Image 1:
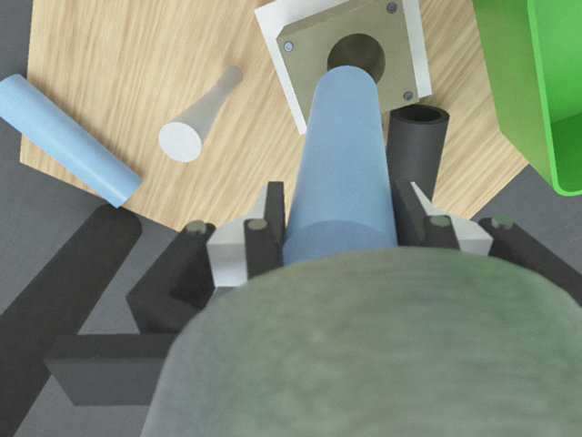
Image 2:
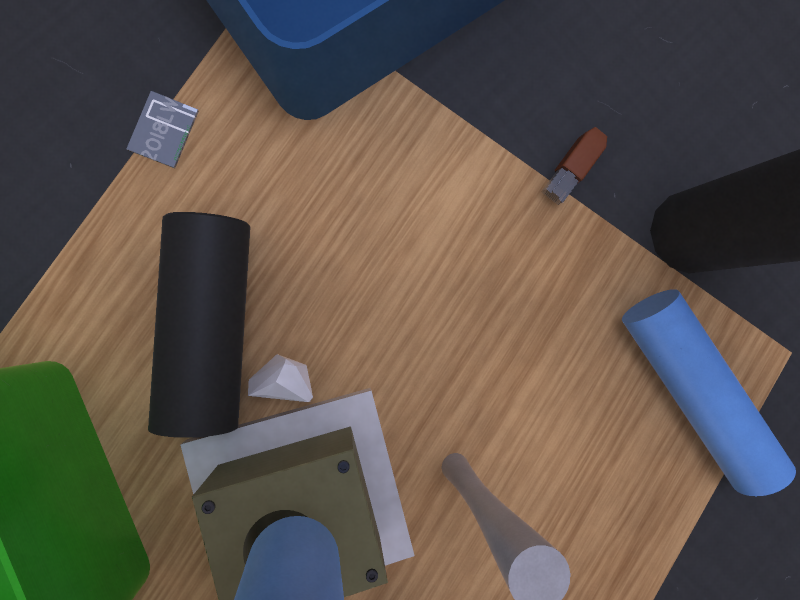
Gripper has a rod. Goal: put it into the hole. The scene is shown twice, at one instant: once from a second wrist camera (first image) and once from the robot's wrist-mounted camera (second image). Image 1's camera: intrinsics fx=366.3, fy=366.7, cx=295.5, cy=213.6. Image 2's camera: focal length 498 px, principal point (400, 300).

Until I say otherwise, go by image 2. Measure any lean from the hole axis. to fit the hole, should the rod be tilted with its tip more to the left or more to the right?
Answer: right
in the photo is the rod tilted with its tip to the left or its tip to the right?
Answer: left
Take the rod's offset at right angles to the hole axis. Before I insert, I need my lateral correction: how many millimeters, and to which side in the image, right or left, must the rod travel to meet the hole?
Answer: 5 mm, left
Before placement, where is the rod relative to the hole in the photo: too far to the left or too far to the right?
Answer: It's too far to the right.
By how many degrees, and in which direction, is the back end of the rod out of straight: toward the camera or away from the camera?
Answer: 4.8°, toward the camera
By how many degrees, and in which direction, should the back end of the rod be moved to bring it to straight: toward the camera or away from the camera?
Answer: 4.8°, away from the camera
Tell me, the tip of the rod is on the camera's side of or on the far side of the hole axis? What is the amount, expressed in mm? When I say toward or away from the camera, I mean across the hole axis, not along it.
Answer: 9 mm to the camera's side
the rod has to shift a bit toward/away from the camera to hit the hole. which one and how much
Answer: away, 9 mm
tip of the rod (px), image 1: (345, 98)
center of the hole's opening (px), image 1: (355, 65)
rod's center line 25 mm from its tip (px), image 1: (344, 120)
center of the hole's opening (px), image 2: (283, 549)
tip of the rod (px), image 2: (293, 562)
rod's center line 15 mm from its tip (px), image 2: (291, 582)
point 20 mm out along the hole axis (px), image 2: (277, 575)
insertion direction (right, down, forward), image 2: [-0.12, 0.03, 0.99]
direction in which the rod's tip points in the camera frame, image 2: [-0.17, 0.11, 0.98]
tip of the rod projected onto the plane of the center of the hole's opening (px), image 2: (300, 528)
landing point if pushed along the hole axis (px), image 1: (343, 81)
